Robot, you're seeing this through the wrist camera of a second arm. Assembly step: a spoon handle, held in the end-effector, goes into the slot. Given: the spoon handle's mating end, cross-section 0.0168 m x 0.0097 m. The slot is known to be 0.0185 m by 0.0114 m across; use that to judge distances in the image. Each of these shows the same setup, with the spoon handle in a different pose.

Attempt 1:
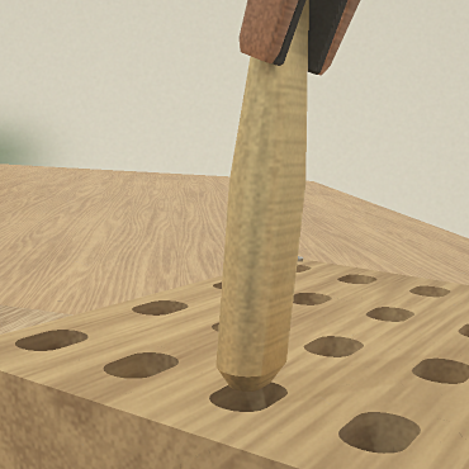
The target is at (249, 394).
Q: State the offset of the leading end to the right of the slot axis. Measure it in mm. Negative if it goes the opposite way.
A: 0
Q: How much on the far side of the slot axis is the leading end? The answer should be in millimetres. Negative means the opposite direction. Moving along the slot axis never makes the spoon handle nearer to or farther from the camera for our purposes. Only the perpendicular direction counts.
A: 0
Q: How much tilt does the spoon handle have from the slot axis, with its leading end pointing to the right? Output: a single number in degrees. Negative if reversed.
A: 0
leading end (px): (250, 383)
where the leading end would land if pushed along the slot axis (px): (249, 394)

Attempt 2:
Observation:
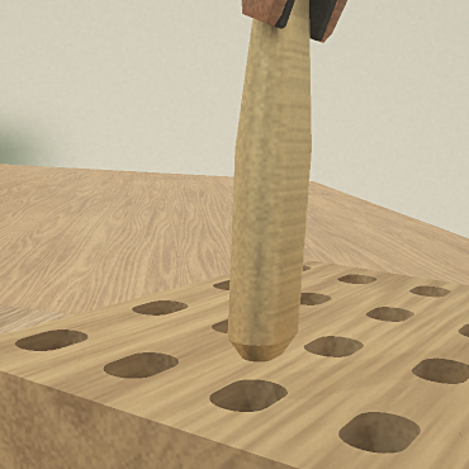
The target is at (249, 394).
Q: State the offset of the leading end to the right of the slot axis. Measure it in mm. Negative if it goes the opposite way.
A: 2
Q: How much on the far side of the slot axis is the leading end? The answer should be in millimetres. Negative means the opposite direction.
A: 2
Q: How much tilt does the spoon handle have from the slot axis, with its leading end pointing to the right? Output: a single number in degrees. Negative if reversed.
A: 2
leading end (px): (262, 354)
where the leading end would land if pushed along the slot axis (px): (258, 392)

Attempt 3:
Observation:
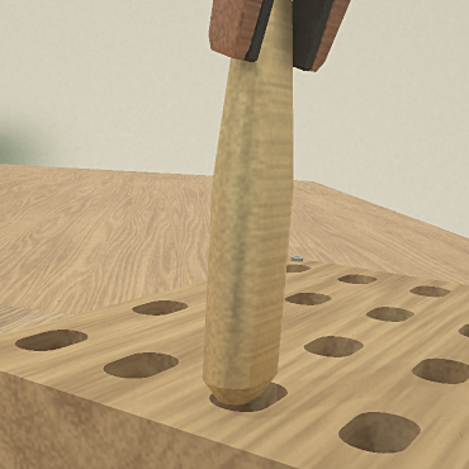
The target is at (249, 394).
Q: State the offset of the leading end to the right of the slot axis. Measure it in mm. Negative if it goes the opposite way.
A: -2
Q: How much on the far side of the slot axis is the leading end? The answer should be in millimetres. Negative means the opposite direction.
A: -7
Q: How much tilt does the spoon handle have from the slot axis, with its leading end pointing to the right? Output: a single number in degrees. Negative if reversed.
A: 1
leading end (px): (239, 395)
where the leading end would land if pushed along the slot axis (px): (238, 406)

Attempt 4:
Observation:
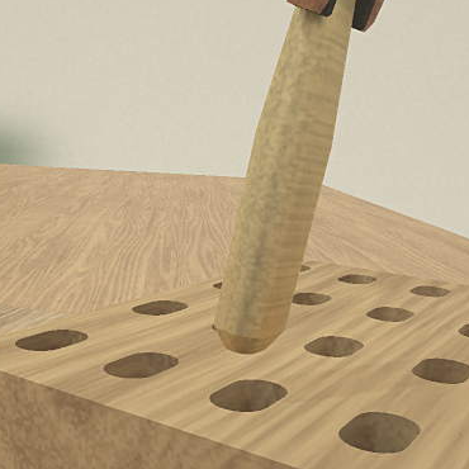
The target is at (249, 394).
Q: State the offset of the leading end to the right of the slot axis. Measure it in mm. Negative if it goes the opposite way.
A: -2
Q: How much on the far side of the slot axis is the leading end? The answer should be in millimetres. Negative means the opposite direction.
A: -2
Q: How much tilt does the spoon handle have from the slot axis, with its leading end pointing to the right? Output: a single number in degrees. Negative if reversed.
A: -8
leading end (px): (244, 346)
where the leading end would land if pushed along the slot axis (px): (240, 396)

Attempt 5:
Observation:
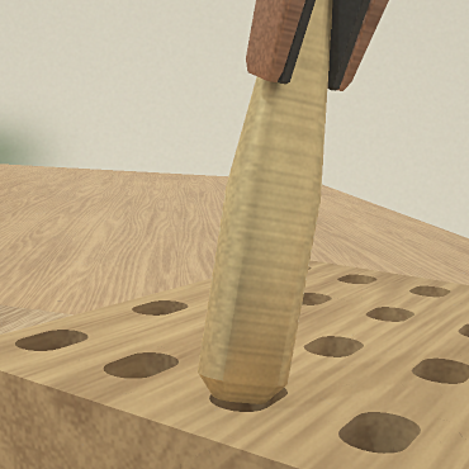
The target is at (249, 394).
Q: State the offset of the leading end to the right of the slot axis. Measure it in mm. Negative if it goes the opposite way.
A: -2
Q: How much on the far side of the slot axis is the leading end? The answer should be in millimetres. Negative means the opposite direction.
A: -5
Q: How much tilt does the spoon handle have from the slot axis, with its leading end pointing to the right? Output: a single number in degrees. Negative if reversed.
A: -4
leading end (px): (239, 398)
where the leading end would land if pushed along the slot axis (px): (238, 403)

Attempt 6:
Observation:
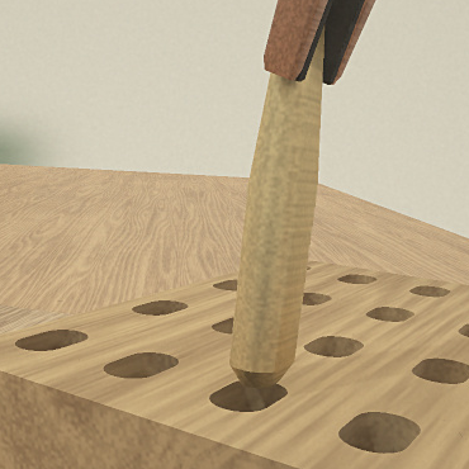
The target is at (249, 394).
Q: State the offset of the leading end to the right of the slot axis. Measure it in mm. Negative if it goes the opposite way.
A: 2
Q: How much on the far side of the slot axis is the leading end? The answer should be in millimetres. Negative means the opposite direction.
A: 5
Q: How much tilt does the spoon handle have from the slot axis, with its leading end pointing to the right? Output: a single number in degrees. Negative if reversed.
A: -1
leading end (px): (260, 381)
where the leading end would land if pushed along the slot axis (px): (259, 387)

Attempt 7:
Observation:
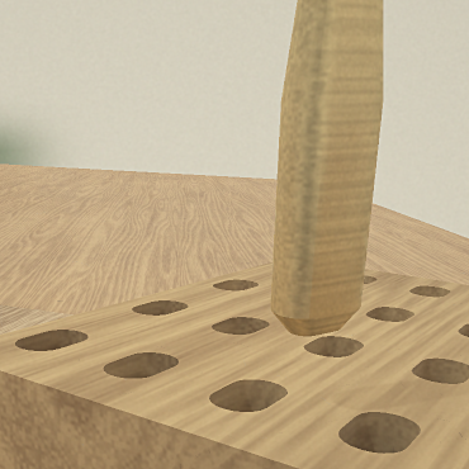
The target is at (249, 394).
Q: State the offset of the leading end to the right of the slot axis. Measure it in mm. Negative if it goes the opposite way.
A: 10
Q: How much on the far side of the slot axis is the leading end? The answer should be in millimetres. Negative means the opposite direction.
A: -5
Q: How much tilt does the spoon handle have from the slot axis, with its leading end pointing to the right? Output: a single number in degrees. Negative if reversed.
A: 2
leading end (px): (314, 328)
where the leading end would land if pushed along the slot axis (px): (304, 410)

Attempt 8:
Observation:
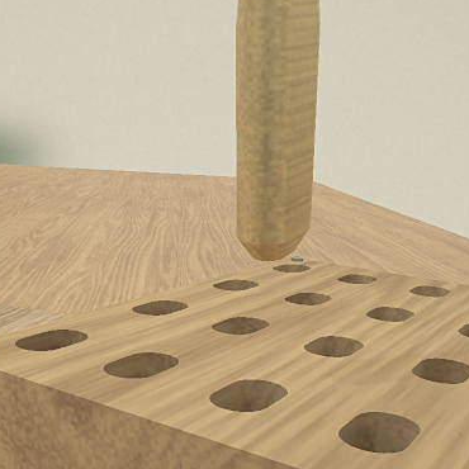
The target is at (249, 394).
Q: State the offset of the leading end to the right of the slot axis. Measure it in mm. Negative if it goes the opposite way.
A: 2
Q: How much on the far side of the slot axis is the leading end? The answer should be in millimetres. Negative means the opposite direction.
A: 4
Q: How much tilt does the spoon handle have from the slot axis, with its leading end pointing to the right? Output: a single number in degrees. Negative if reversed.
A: 4
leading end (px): (273, 252)
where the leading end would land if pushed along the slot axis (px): (260, 388)
